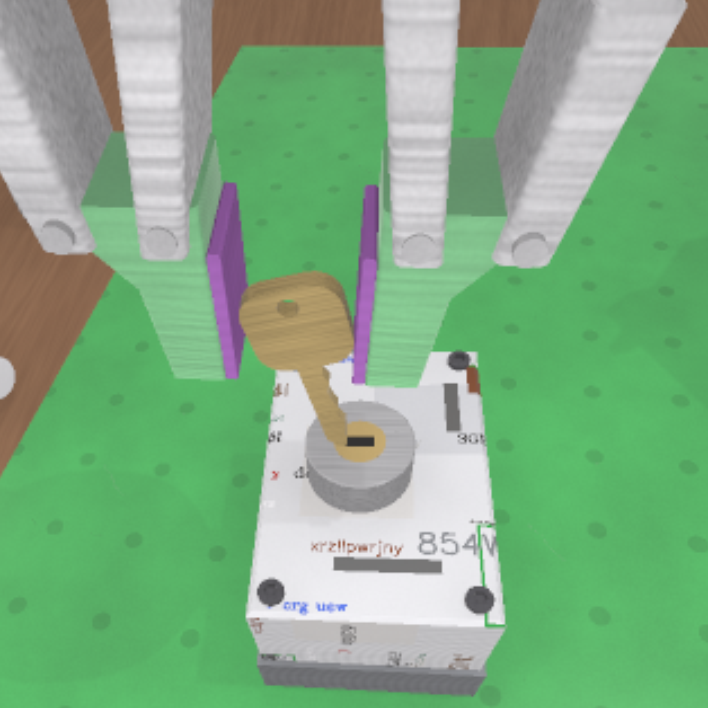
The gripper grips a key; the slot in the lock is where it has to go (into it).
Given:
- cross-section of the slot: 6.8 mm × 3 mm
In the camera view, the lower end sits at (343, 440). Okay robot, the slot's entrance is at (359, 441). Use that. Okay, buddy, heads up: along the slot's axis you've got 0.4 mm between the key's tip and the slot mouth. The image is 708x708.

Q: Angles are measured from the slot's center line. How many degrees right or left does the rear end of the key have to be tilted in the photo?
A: 12° right.
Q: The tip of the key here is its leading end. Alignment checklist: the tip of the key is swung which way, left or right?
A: right
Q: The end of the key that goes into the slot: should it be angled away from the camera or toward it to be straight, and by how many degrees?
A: Toward the camera, 3°
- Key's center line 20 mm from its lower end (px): (322, 386)
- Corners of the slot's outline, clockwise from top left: (345, 436), (374, 436), (374, 446), (345, 446)
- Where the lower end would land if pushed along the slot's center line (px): (343, 441)
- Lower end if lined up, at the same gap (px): (359, 440)
